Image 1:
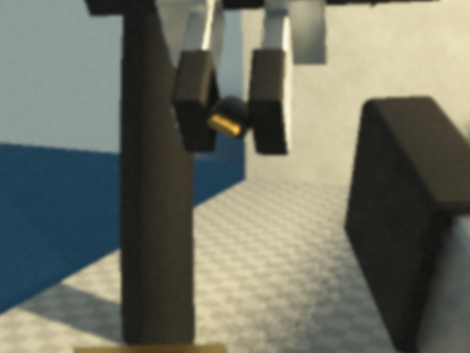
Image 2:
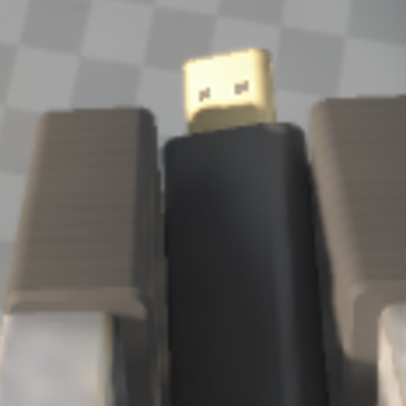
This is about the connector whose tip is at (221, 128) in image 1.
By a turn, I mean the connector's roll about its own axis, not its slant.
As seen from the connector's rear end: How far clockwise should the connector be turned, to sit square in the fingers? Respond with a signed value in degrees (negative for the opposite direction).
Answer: +27
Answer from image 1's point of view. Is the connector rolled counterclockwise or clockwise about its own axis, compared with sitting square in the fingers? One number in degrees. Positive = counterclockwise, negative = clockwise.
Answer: -27
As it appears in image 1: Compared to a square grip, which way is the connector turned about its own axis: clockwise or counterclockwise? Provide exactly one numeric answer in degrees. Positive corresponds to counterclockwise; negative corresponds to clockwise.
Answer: -27
